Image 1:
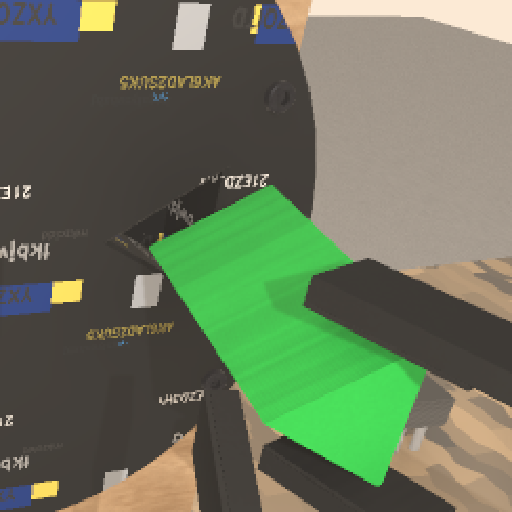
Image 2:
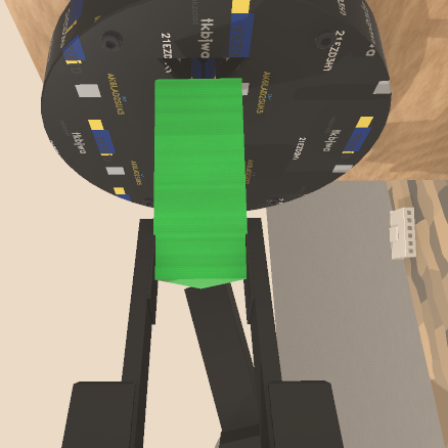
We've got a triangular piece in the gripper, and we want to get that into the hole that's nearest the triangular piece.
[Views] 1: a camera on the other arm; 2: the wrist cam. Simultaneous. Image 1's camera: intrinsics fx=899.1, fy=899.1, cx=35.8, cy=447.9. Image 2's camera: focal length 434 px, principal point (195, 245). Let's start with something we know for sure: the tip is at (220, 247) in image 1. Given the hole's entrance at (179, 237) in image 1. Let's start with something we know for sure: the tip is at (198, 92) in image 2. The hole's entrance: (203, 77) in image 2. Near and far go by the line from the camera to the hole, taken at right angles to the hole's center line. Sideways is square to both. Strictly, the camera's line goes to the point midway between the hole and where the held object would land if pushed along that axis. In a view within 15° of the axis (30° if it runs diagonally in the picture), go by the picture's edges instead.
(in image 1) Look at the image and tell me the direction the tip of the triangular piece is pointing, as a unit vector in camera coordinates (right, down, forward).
[-0.17, -0.59, 0.79]

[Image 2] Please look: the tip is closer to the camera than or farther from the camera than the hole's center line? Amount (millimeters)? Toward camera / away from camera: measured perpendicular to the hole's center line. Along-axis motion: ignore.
4 mm closer

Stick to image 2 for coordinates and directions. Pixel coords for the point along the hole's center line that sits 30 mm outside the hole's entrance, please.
(204, 146)

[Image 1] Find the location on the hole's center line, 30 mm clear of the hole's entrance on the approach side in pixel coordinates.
(248, 296)

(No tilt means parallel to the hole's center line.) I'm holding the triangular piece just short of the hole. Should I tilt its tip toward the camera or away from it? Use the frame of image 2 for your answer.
Away from the camera.

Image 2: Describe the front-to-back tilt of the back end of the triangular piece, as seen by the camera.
Leaning away from the camera

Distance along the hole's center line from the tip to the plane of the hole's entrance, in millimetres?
11 mm

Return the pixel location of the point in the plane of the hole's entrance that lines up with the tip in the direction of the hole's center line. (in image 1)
(197, 228)

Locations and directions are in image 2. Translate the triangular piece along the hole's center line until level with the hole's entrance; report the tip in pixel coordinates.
(198, 69)

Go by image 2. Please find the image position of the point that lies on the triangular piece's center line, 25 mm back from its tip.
(199, 159)

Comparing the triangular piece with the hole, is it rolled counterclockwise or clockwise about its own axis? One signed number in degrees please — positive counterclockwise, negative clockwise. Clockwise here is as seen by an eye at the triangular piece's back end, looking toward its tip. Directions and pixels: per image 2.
0

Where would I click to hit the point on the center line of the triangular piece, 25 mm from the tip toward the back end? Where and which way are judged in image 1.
(263, 300)

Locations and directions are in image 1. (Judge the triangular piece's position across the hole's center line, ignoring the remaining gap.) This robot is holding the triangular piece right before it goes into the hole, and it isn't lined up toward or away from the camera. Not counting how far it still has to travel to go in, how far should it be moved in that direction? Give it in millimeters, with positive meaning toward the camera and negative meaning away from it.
+2 mm
